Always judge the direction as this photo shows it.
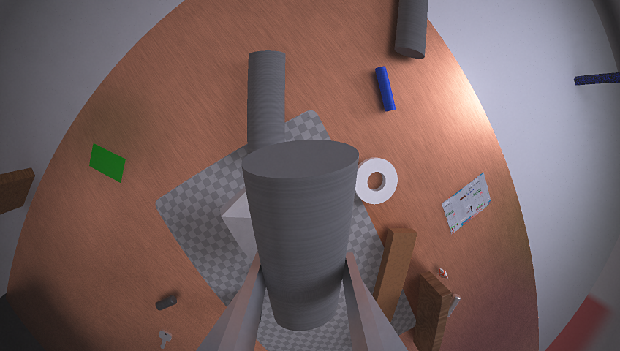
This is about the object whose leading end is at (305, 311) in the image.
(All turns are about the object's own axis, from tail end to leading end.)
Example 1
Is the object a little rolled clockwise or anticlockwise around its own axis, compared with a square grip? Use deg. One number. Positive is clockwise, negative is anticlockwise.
-15
